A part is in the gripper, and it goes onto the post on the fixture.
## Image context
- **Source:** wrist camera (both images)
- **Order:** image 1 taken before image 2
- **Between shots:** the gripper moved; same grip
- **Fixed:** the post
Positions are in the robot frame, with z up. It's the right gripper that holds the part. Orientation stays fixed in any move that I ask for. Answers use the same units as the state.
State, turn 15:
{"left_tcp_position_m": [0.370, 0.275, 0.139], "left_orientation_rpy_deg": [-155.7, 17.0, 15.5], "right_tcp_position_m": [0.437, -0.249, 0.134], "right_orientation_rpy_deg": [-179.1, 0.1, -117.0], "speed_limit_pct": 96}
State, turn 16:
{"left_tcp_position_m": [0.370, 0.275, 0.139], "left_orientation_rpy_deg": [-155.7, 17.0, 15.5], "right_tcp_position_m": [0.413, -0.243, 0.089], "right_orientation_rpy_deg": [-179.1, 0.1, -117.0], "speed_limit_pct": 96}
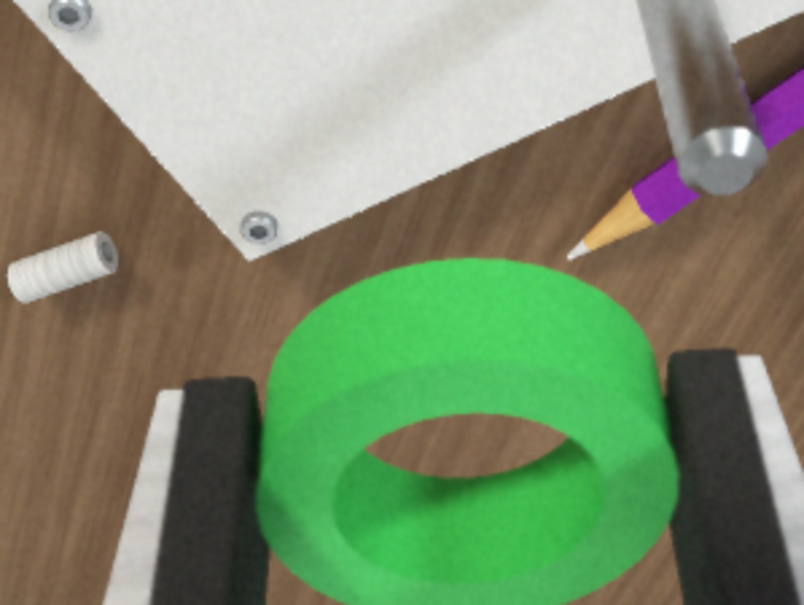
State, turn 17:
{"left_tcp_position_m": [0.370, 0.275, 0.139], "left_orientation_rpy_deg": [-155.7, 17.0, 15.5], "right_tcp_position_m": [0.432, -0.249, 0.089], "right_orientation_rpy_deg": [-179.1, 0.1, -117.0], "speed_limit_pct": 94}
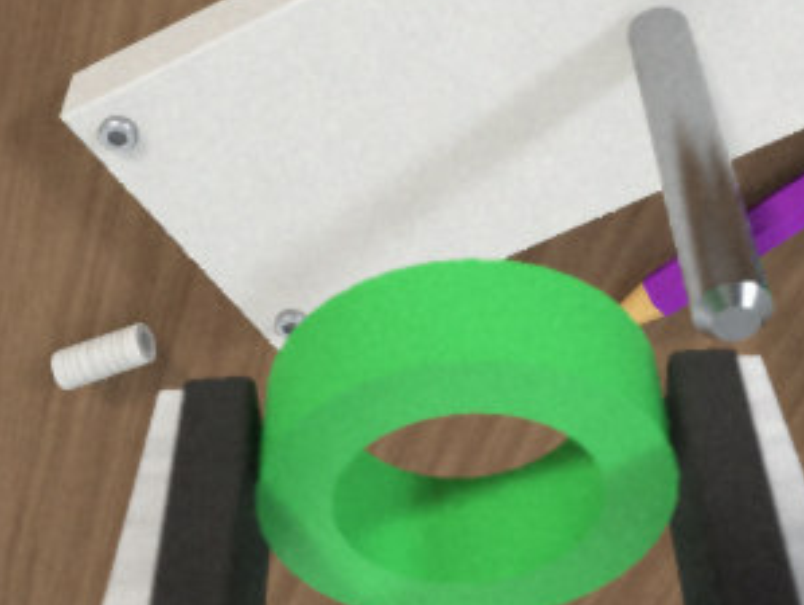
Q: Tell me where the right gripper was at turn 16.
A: [0.413, -0.243, 0.089]
